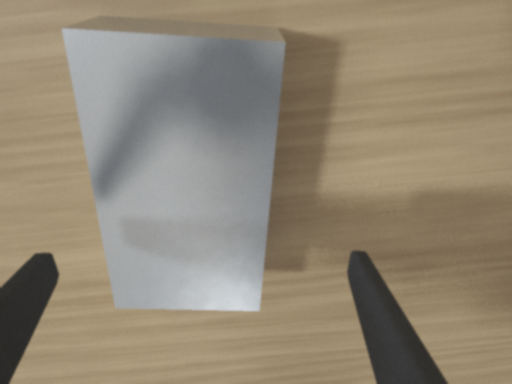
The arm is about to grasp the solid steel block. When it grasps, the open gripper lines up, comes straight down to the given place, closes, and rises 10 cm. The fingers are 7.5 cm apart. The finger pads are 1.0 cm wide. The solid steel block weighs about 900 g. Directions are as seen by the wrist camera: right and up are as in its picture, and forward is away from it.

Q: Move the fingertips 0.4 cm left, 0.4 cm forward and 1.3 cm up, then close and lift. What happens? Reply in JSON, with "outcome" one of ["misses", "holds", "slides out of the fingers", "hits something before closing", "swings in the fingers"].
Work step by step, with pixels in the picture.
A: Open fingertips: (47, 212) and (329, 212)
Their height above the table: 3.4 cm
Way in: clear.
Between the pads: nothing. They close 0.8 cm short of it.
Answer: {"outcome": "misses"}
